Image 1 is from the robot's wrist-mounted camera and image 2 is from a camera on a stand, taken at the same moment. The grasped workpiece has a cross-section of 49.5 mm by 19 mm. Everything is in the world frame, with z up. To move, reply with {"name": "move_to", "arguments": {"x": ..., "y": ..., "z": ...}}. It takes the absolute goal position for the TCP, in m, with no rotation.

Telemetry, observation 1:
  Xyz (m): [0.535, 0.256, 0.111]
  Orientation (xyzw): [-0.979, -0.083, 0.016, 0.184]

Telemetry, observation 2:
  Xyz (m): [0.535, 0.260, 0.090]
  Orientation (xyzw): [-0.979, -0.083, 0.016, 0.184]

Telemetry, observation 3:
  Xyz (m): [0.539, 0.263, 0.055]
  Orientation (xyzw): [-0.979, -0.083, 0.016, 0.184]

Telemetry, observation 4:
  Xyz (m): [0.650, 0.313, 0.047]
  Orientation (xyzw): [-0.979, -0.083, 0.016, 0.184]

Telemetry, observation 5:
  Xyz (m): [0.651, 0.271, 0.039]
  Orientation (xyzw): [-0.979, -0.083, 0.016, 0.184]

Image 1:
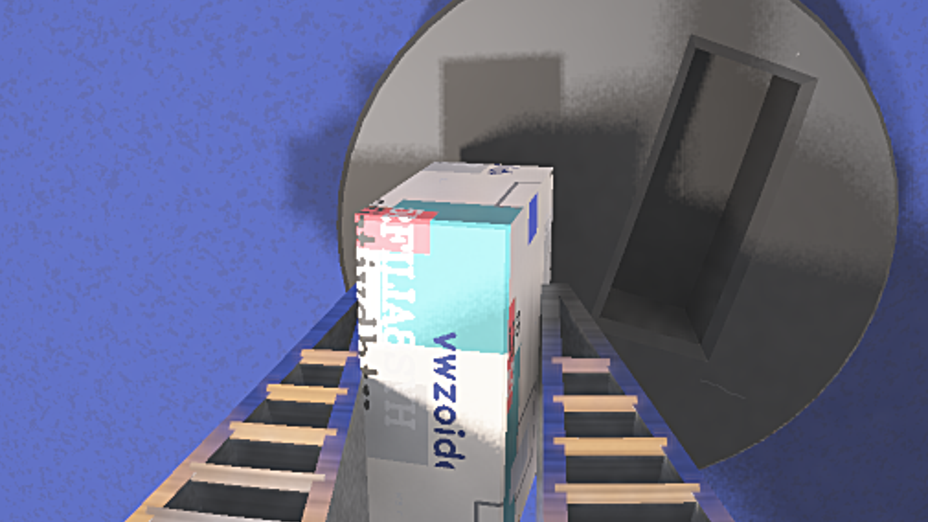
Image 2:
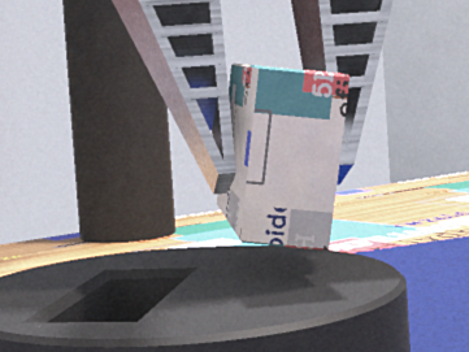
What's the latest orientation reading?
[-0.979, -0.083, 0.016, 0.184]
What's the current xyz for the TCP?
[0.651, 0.271, 0.039]
